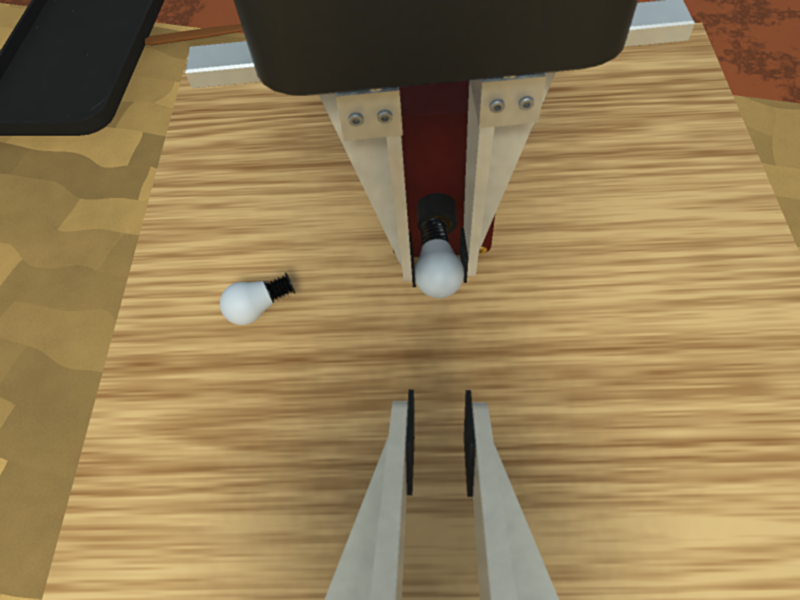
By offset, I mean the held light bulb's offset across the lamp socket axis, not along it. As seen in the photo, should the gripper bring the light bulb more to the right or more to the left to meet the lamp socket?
It should bring it more to the right.
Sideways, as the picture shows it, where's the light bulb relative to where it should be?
Too far left
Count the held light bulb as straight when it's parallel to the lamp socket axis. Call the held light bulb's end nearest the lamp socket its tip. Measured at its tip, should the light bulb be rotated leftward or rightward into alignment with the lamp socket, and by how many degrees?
Rightward, 3.5°
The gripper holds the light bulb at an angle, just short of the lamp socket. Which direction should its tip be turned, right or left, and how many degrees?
Right, 3.5 degrees
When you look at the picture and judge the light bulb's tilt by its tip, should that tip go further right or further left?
The tip should go further right.
